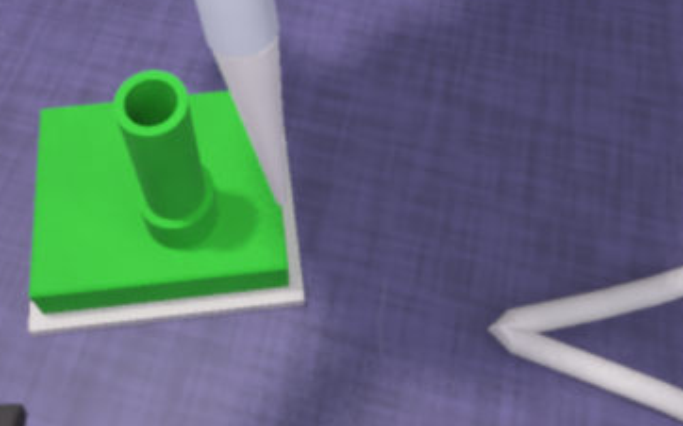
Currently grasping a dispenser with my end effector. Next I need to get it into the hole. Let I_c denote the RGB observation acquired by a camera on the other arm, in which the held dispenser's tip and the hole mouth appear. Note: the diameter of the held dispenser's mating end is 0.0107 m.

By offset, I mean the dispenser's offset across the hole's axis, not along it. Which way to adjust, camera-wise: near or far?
Far.
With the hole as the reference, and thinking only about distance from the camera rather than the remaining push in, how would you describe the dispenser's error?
Closer to the camera than the target
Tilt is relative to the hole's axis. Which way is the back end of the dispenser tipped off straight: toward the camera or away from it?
The back end is tipped away from the camera.
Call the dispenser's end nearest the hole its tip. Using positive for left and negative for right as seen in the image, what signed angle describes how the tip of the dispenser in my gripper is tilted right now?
-5°
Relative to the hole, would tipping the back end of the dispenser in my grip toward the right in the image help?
Yes
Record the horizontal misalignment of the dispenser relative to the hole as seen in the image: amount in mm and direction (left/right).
21.7 mm right
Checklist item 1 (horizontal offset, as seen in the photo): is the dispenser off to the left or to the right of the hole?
Right
